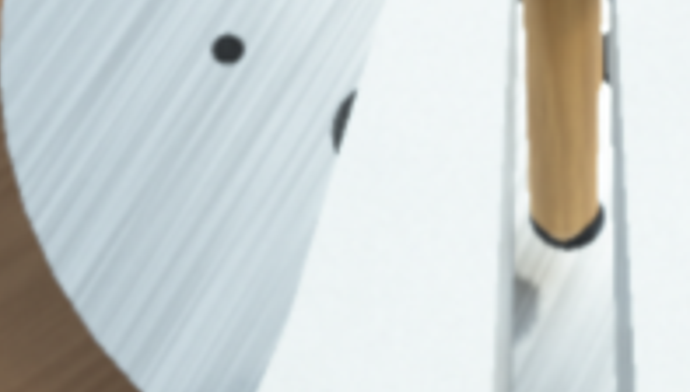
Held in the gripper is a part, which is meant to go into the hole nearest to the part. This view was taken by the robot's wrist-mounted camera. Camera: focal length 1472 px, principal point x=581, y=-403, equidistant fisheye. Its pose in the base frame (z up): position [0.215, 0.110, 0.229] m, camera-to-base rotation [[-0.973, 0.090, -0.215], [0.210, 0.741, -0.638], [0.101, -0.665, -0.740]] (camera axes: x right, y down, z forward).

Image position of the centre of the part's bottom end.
x=563, y=226
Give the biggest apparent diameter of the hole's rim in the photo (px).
73 px
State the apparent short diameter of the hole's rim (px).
67 px
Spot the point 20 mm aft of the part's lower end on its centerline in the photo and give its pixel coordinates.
x=563, y=110
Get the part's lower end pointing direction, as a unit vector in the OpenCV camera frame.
[-0.01, 0.85, 0.53]
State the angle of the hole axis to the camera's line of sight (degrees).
19°
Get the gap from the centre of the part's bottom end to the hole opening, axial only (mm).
8.6 mm
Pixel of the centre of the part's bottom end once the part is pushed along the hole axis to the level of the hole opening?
x=556, y=249
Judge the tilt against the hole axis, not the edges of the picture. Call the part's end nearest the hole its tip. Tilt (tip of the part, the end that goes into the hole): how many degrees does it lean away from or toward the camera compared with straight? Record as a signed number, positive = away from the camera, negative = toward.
-14°
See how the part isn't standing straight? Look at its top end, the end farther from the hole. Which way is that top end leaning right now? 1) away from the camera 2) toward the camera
1
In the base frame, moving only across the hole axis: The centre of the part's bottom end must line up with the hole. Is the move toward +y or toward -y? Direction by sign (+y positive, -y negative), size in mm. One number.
-3.8
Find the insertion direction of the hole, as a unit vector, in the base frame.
[0.00, 0.00, -1.00]
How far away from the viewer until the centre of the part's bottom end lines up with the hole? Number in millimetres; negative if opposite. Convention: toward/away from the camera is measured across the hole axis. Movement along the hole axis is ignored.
4.3
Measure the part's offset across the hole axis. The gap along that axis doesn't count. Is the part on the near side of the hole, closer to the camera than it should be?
Yes
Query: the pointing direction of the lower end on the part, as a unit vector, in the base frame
[-0.03, 0.29, -0.96]
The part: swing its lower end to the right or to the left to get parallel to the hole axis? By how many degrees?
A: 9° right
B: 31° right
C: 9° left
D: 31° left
C
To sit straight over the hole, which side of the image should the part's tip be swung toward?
Left
